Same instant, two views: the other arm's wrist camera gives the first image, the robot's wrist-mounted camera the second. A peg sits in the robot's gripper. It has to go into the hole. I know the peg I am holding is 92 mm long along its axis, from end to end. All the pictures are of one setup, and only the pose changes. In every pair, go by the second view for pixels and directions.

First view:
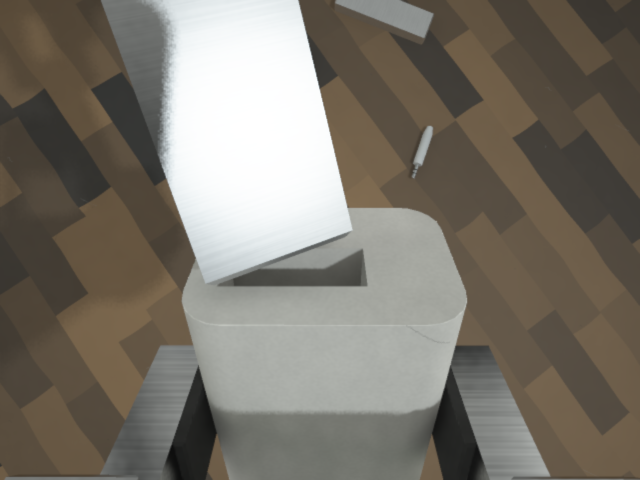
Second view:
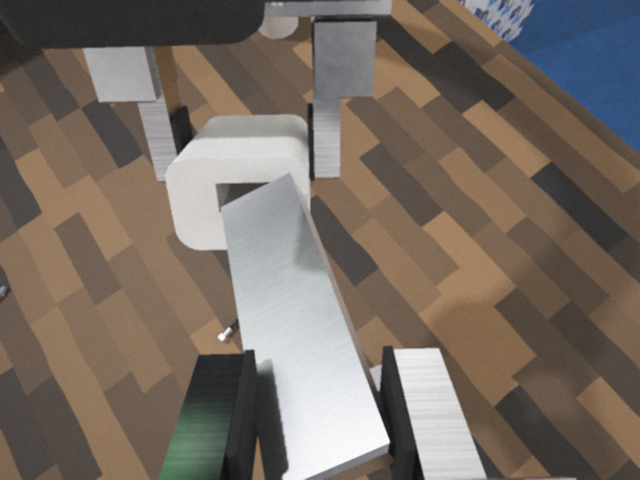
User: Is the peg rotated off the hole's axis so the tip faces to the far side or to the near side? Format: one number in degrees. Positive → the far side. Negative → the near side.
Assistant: -11

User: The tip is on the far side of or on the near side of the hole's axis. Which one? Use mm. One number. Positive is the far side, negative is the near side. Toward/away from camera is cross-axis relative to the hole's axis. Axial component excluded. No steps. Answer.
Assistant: -2.1

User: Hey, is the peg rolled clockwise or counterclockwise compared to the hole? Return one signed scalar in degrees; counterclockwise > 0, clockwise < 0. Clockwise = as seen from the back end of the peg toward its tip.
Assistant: 23

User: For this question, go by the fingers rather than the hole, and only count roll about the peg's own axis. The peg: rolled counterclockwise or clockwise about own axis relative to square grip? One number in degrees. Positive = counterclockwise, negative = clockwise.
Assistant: 21
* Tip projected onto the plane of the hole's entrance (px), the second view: [263, 194]

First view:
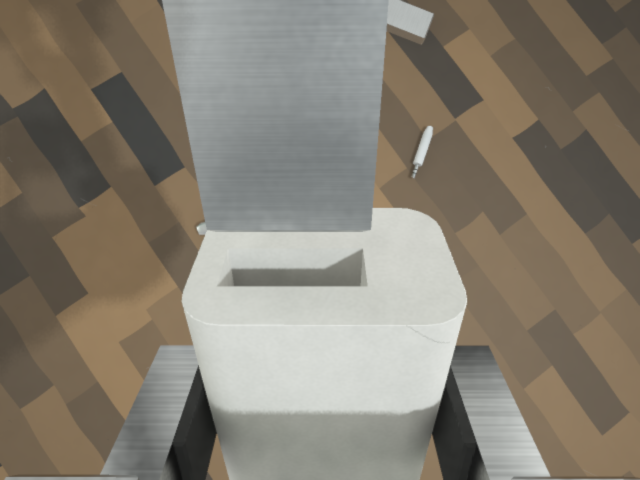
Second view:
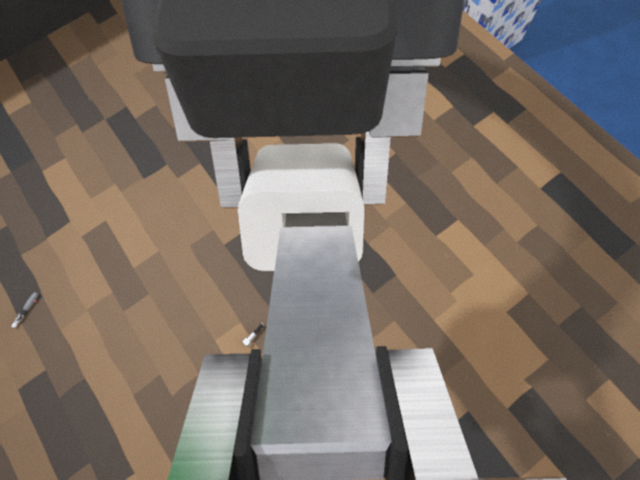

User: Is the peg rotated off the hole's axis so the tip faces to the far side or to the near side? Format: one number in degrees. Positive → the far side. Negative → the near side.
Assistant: 0

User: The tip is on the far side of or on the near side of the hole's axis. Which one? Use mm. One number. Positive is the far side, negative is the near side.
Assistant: 0.0

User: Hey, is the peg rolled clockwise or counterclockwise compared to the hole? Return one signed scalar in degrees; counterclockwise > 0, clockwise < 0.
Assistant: 0

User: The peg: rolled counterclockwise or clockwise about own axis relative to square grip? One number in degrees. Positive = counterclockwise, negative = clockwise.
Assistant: 0
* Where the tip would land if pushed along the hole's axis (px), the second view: [315, 225]
